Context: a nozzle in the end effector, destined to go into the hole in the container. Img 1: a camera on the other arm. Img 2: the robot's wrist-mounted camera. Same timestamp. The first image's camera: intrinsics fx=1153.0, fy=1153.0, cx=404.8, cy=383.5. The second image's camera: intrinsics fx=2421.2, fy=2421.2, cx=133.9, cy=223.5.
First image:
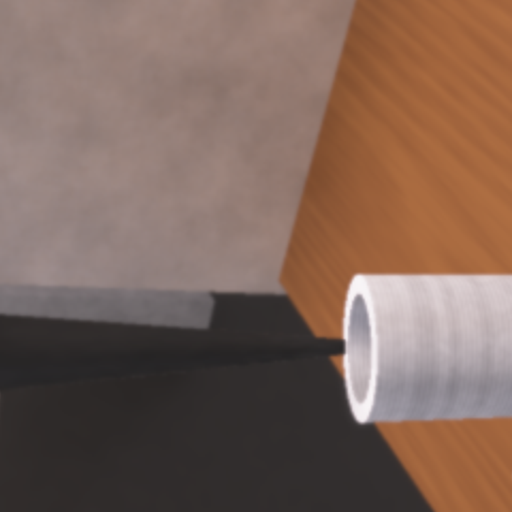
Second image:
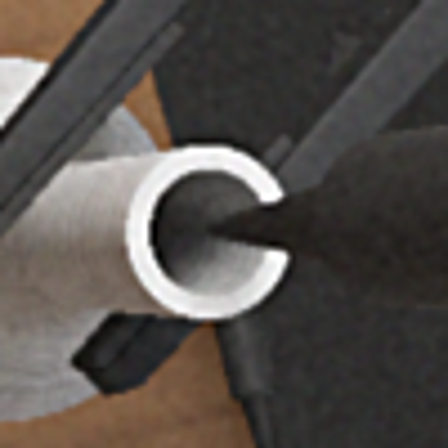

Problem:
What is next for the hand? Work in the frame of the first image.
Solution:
It's lined up and straight, so guide it straight in.
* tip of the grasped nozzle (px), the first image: [345, 346]
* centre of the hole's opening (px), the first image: [359, 348]
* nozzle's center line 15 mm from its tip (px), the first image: [174, 349]
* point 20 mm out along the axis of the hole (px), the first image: [130, 353]
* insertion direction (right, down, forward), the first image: [0.97, -0.03, 0.26]
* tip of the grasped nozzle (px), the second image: [215, 228]
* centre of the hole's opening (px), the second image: [209, 232]
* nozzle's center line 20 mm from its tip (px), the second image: [310, 224]
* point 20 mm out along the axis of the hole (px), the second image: [303, 229]
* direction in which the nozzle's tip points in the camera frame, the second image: [-0.29, 0.02, 0.96]
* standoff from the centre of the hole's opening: 0.001 m
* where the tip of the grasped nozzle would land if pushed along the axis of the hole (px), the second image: [209, 228]
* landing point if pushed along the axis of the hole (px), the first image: [359, 346]
